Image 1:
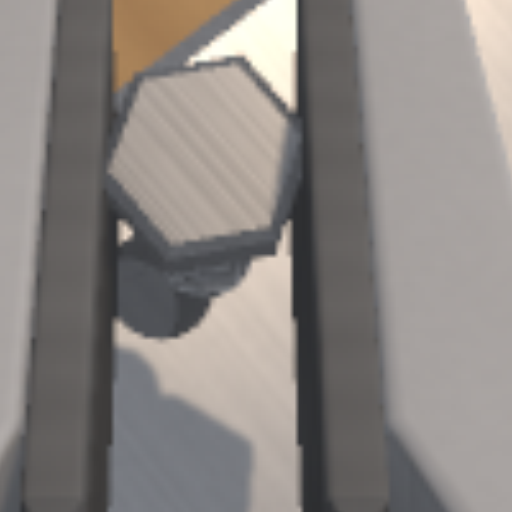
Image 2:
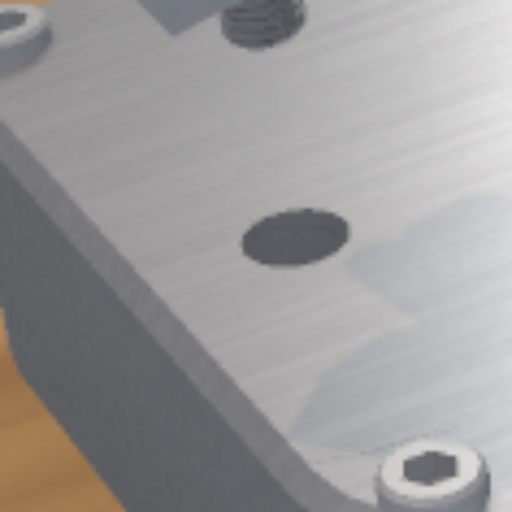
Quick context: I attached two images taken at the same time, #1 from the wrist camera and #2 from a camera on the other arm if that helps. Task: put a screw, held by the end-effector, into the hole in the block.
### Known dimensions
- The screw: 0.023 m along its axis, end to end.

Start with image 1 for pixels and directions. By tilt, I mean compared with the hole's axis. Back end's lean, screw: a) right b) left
b

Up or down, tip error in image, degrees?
Down 2°
